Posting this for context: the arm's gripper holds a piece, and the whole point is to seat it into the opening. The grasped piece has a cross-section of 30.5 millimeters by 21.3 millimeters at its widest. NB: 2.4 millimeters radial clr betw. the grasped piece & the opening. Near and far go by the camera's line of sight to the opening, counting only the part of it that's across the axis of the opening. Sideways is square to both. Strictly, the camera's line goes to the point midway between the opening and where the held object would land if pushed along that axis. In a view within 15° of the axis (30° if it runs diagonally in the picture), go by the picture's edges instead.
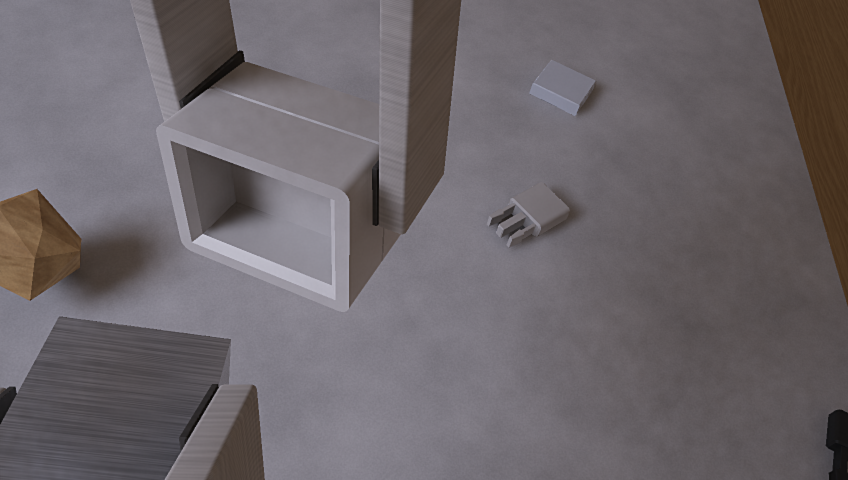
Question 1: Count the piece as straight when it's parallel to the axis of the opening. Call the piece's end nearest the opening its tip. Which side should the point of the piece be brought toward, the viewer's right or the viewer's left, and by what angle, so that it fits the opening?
The viewer's right, 18°
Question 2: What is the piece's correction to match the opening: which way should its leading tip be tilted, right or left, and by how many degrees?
Right, 18 degrees
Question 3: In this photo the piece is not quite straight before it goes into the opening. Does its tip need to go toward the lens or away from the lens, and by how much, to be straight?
Toward the lens, 17°
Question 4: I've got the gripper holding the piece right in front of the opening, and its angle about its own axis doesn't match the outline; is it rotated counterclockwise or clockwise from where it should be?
It's rotated 7° clockwise from where it should be.
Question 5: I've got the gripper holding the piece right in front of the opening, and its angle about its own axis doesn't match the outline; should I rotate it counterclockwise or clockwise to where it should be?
Rotate it 7° counterclockwise.
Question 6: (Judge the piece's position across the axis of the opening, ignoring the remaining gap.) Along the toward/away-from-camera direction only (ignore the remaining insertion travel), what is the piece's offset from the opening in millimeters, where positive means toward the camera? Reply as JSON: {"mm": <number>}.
{"mm": -8.0}
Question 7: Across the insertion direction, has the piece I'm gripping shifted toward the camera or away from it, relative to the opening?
It has shifted away from the camera.
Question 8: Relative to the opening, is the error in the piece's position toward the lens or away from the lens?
Away from the lens
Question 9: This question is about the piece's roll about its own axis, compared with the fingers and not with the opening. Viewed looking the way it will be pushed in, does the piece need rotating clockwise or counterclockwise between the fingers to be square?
counterclockwise
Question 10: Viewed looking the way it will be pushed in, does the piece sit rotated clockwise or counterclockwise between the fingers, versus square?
clockwise
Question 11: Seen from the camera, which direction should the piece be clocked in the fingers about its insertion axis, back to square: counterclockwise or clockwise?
counterclockwise
